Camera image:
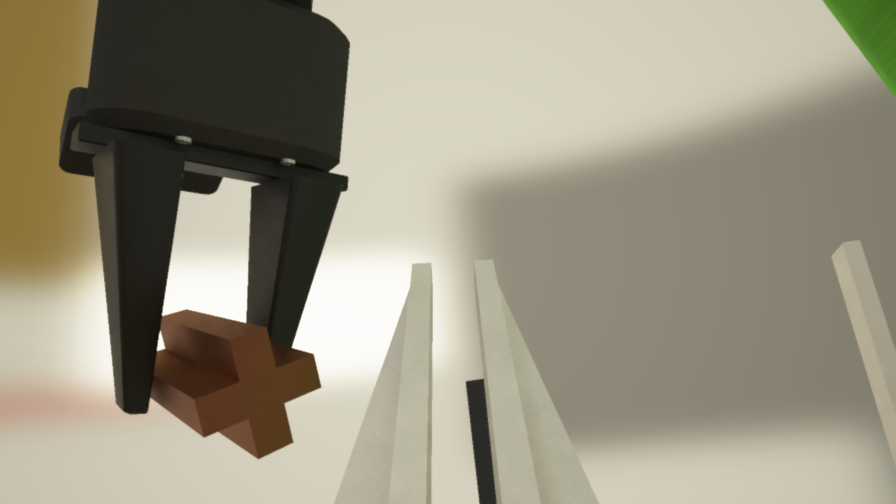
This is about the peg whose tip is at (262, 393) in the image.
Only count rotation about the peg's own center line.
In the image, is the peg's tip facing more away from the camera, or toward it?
Toward
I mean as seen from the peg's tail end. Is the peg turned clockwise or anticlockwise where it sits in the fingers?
Clockwise
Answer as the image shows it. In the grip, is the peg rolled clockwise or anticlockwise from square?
Anticlockwise
